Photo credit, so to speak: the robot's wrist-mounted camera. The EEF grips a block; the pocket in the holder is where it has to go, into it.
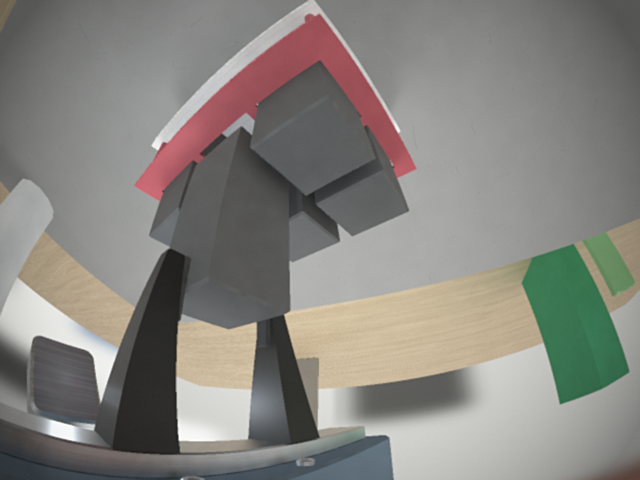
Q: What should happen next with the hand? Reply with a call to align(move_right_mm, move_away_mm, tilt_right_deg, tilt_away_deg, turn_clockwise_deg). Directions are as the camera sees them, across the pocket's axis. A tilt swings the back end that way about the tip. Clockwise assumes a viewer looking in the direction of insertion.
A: align(0.8, -1.0, 1, 1, 0)
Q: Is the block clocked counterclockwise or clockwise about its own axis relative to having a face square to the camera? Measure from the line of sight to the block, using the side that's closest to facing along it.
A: Clockwise
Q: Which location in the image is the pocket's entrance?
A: [245, 154]
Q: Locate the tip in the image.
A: [242, 165]
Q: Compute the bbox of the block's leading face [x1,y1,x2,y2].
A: [199, 127, 286, 196]
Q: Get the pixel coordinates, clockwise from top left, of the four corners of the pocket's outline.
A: [199, 153], [246, 112], [293, 157], [246, 188]
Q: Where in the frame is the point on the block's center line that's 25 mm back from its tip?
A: [234, 206]
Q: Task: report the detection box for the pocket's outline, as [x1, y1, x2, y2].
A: [199, 112, 293, 188]
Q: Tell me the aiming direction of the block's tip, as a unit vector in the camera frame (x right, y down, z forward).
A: [-0.07, -0.82, 0.57]
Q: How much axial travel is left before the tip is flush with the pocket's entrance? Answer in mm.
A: 6.8 mm
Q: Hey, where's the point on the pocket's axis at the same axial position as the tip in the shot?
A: [244, 164]
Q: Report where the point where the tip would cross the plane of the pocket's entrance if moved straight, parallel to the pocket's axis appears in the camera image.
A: [243, 155]
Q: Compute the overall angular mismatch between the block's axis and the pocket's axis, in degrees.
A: 2 degrees
